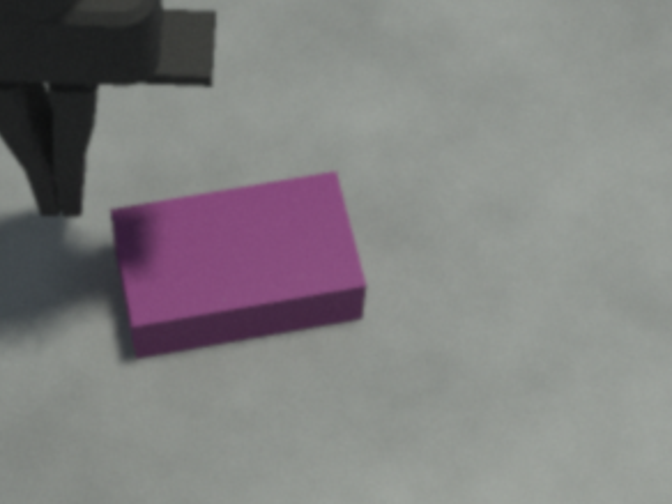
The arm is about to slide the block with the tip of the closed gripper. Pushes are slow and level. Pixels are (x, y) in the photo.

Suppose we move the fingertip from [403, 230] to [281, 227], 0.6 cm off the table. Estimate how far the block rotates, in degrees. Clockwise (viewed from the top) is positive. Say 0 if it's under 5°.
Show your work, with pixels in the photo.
In the photo, it goes mostly left.
The center of mass is at [236, 264]. Projected to the push's height, it's at [236, 273].
The push's line passes above the center of mass.
Pushing left, above the center of mass, turns it counterclockwise.
Answer: -8
